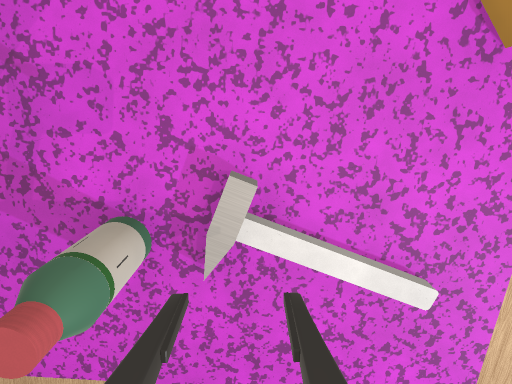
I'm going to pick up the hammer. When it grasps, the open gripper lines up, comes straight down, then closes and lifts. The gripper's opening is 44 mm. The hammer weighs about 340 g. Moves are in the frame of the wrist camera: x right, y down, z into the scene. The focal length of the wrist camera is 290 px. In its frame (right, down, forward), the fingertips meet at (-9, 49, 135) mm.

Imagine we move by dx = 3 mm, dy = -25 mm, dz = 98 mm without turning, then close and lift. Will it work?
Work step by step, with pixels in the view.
Open fingertips: (221, 221) and (276, 221)
Their height above the table: 19 mm
Way in: a finger hits the hammer at (220, 226).
Answer: No.

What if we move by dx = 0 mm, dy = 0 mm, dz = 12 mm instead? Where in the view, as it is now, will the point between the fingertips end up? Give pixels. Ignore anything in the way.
(237, 288)

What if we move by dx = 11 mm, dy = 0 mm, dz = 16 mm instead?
(259, 286)

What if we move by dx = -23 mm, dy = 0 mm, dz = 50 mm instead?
(205, 268)

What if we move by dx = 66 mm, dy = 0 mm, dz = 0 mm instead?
(377, 297)
